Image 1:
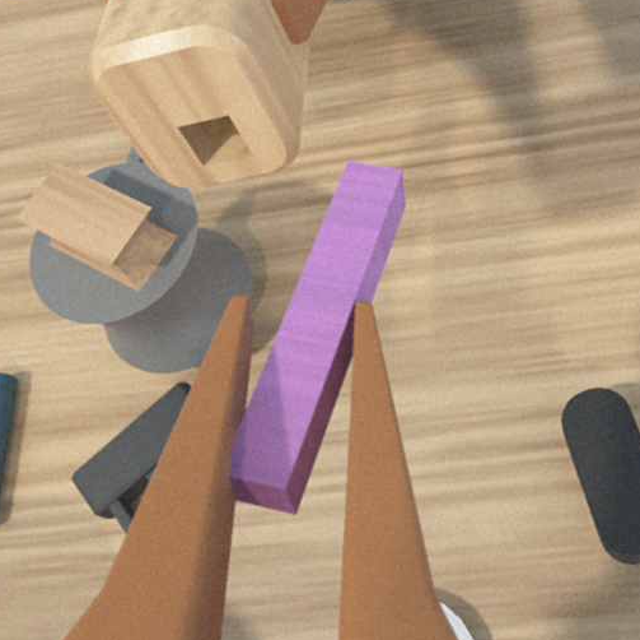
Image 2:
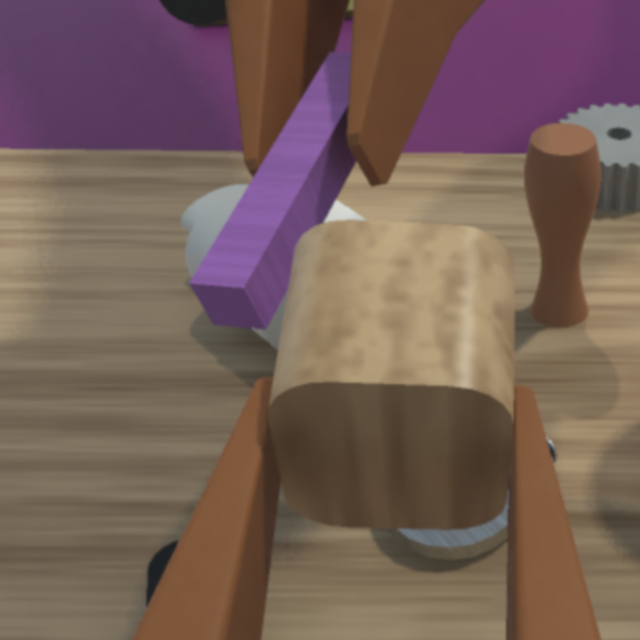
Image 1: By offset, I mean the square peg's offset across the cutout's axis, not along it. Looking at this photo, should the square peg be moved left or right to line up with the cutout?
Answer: It should be moved left.

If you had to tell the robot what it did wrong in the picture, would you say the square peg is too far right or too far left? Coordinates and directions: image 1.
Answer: I'd say it's too far right.

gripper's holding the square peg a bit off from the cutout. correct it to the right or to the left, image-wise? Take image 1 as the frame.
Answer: to the left

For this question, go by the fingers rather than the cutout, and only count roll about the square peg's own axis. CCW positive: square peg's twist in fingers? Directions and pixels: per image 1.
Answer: +7.5°

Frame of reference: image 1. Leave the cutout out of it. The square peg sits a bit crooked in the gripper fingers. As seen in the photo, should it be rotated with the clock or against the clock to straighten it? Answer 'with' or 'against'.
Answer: with

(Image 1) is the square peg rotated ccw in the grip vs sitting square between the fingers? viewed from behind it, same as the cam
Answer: yes

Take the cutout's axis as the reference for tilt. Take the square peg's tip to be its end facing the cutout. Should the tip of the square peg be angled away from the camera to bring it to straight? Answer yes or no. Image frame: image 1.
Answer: yes

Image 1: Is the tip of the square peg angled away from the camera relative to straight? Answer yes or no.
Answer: no

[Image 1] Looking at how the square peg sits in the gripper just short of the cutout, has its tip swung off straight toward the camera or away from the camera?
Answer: Its tip has swung 6.3° toward the camera.

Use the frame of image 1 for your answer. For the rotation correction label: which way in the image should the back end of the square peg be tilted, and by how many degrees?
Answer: Right, 14.2°

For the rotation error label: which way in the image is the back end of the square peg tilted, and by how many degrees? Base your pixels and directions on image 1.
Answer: Left, 14.2°

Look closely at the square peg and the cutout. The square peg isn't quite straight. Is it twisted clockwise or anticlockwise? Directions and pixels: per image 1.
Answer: clockwise
